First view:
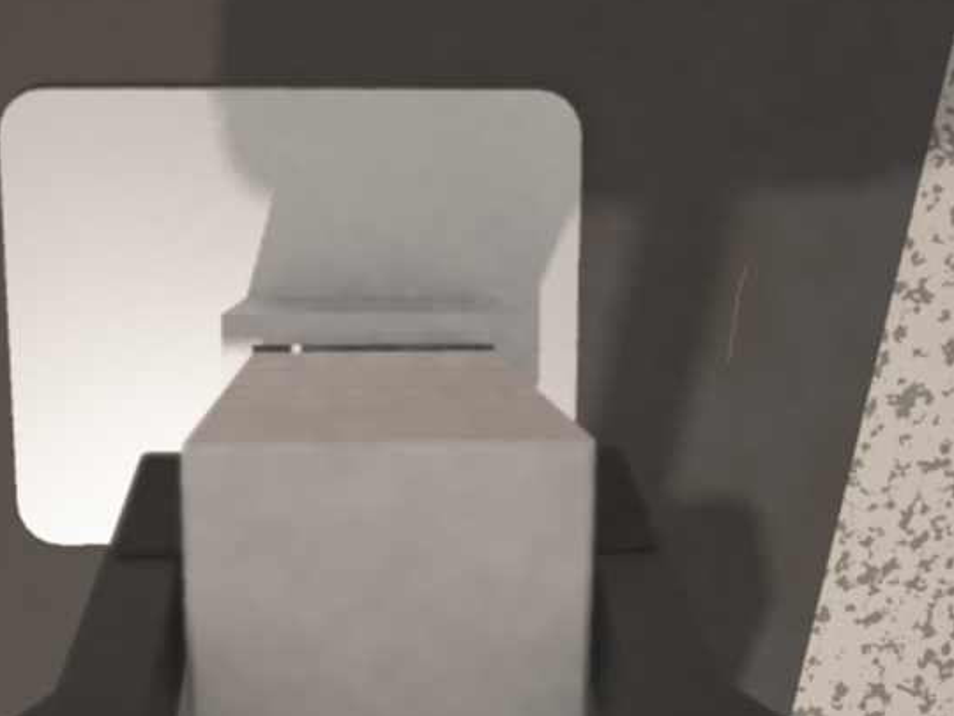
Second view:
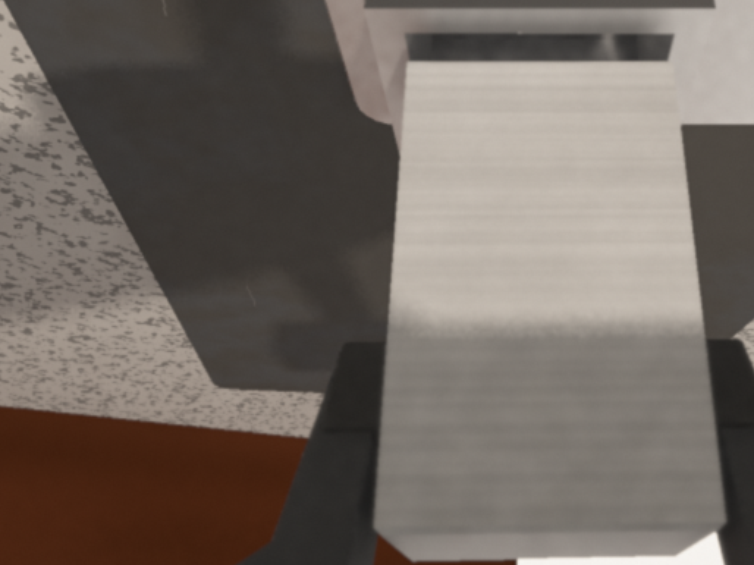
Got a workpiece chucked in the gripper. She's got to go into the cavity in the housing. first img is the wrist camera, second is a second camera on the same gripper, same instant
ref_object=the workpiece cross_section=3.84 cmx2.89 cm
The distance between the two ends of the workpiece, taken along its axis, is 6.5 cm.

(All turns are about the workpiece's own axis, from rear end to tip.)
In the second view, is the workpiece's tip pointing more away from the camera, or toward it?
away

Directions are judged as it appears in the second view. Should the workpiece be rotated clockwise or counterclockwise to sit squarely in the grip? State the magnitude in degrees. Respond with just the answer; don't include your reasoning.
0°
